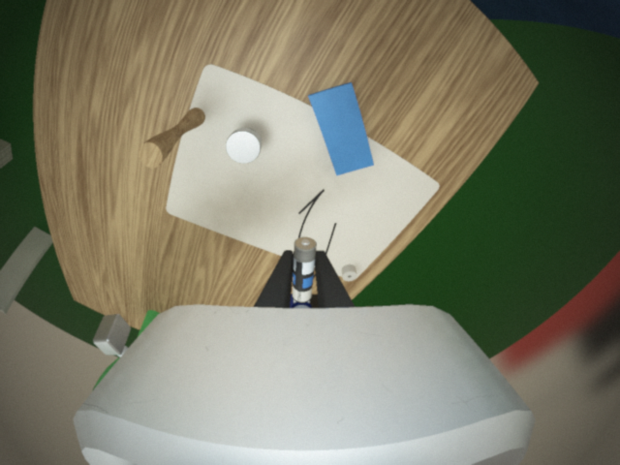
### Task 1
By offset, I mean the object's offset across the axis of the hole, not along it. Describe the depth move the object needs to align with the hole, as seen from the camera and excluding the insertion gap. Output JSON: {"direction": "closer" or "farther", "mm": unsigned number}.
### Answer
{"direction": "closer", "mm": 5}
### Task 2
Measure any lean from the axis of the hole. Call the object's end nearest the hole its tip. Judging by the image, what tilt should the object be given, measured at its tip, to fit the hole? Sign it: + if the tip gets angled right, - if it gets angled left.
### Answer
3°
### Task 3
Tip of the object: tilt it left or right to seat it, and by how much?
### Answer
Right by 3°
